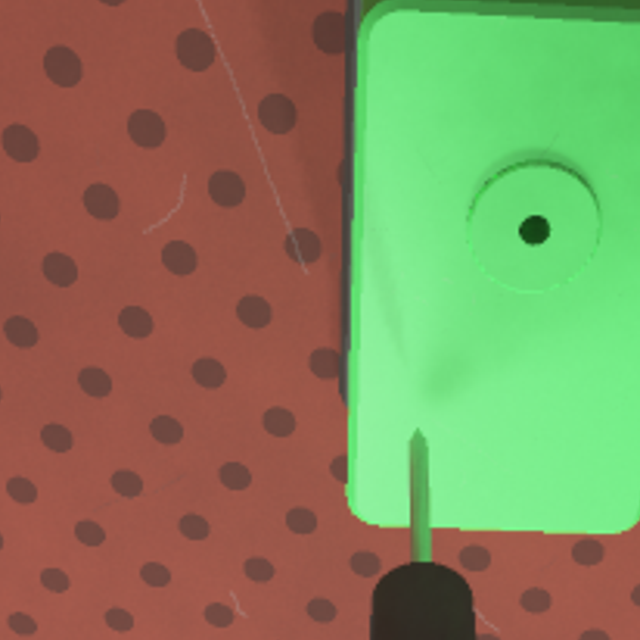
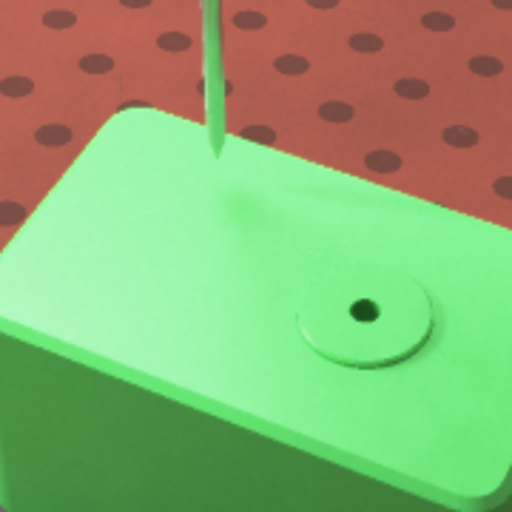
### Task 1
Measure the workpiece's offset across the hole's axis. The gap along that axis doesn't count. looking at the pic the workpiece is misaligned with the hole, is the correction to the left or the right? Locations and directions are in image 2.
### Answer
to the right

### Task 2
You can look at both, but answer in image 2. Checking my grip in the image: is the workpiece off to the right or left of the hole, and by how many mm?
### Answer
Left, 18.5 mm

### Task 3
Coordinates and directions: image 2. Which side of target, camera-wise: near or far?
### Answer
Far.

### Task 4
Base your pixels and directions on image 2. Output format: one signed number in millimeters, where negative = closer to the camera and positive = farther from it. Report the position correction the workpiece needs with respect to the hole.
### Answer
-24.1

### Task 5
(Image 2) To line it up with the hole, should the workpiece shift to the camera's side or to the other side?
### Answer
the camera's side
